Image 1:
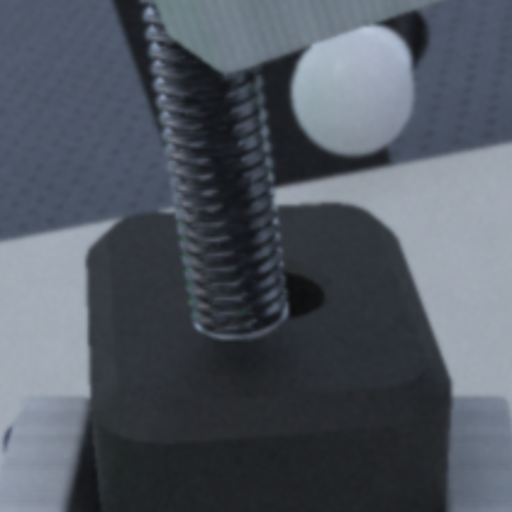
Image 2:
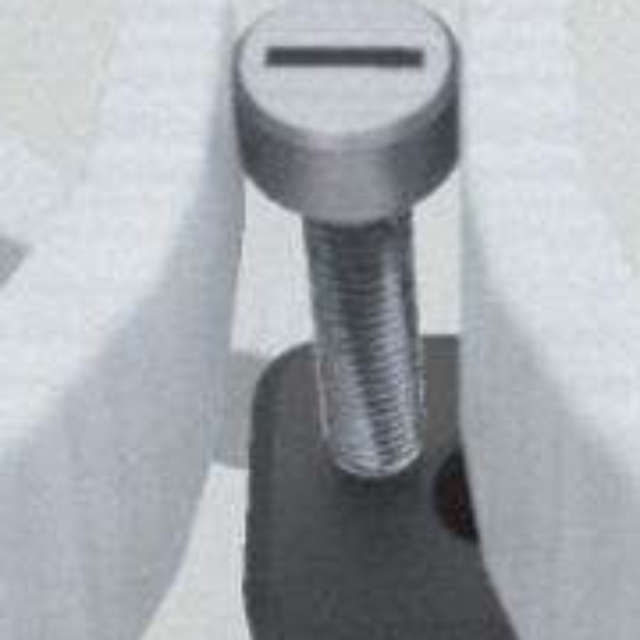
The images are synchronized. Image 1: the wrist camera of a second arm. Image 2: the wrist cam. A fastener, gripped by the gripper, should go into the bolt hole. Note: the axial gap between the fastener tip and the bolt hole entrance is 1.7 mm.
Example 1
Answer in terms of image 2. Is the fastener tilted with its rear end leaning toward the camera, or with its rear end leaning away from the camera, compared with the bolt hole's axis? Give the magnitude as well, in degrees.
Away, 5.0 deg
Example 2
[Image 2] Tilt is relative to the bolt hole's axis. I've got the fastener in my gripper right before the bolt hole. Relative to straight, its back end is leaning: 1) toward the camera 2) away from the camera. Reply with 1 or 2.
2
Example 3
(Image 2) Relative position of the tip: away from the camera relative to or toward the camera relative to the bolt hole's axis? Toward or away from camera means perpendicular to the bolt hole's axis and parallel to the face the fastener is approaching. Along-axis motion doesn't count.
Away
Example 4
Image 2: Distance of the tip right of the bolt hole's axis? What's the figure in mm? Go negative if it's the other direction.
-6.6
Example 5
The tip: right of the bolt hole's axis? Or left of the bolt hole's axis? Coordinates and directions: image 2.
Left
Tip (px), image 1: (241, 319)
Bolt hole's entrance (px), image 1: (269, 288)
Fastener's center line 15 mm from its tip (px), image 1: (208, 81)
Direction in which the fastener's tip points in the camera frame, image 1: [0.09, 0.79, 0.60]
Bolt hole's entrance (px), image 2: (492, 486)
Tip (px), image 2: (374, 438)
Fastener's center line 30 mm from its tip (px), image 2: (346, 73)
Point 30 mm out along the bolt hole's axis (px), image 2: (478, 171)
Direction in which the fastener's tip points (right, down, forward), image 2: [0.03, 0.68, 0.73]
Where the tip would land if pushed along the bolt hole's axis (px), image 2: (376, 453)
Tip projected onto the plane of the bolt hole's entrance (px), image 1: (242, 344)
